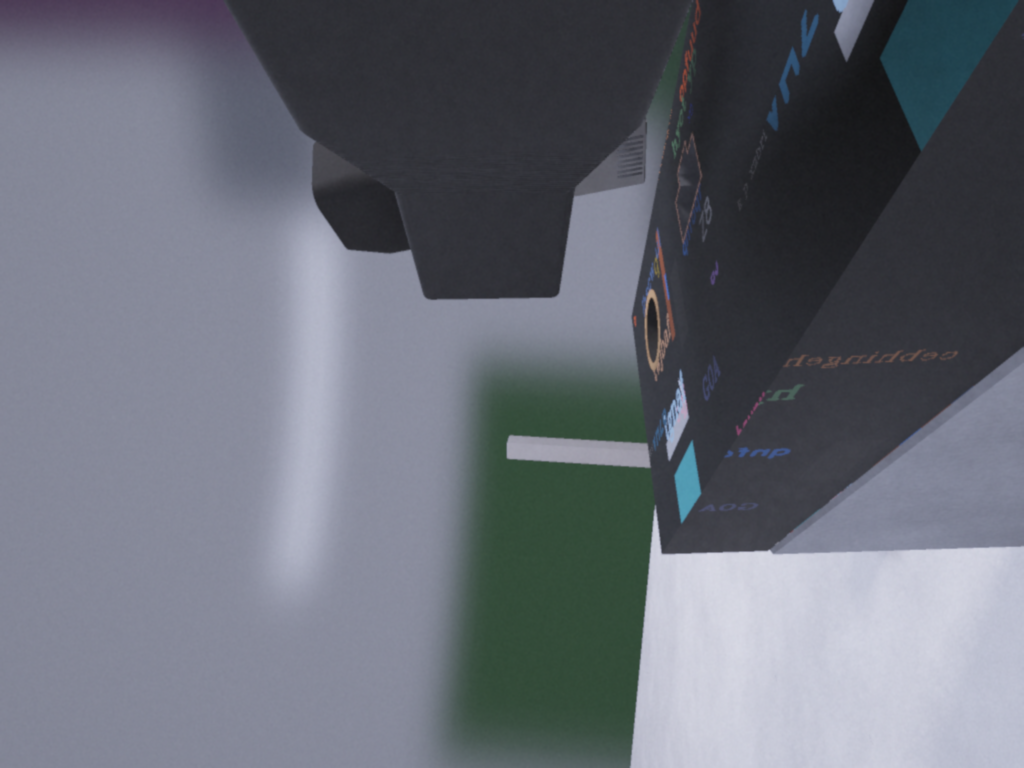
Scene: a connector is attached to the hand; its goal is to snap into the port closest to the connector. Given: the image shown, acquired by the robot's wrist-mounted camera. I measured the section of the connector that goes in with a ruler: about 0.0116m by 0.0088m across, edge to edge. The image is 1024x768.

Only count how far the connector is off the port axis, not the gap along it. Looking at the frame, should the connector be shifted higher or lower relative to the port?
Lower
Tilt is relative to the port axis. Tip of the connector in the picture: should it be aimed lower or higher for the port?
lower
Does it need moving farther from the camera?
No.
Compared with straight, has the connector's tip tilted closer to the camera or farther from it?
Closer to the camera.
